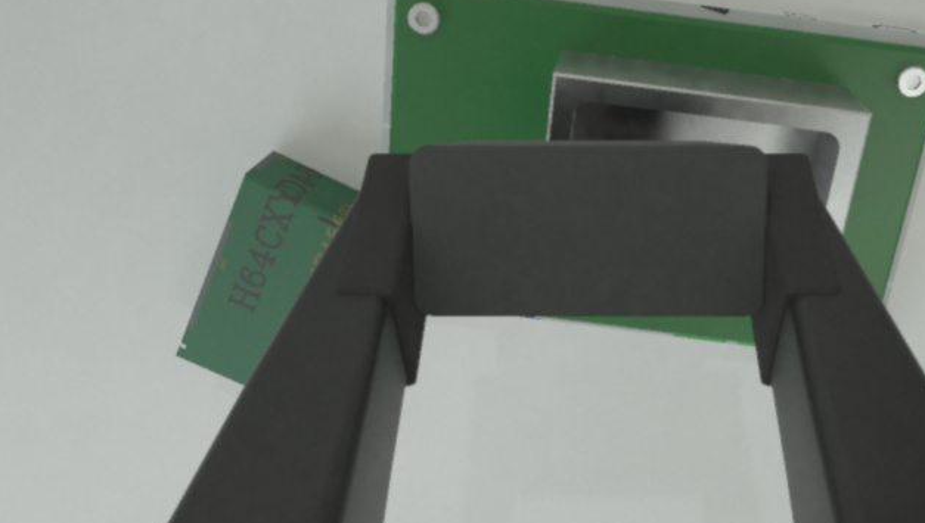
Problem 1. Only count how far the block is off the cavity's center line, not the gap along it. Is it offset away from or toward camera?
Away
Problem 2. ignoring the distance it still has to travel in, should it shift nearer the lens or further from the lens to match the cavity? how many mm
nearer the lens, 2 mm
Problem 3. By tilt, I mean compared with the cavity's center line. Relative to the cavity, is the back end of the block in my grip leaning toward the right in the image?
Yes
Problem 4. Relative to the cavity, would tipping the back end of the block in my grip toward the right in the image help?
No
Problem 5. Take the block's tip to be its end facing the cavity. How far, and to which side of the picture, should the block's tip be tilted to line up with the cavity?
3° to the right
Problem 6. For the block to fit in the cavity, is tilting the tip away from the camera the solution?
No
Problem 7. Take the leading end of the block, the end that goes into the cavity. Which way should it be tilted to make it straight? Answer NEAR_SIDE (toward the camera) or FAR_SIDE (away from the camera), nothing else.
NEAR_SIDE
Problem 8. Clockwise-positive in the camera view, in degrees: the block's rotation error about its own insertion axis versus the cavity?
-7°
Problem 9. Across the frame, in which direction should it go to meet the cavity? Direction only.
right
